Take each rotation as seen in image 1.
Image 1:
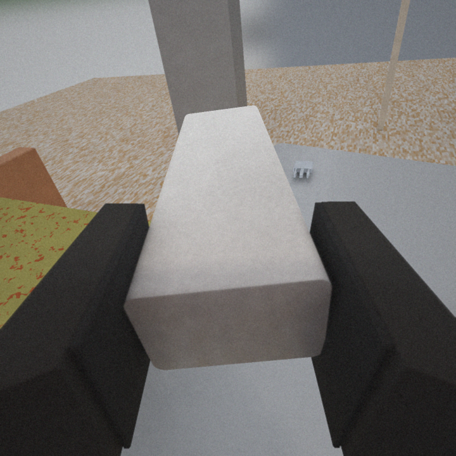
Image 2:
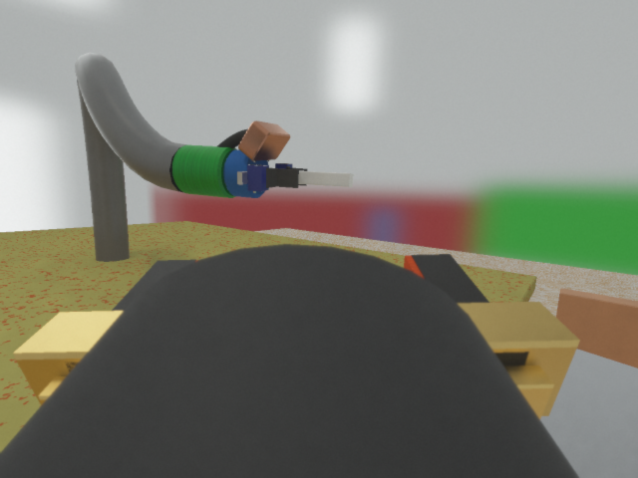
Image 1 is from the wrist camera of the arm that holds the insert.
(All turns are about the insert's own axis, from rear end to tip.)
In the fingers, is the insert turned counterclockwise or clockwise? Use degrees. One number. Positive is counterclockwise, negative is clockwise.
6
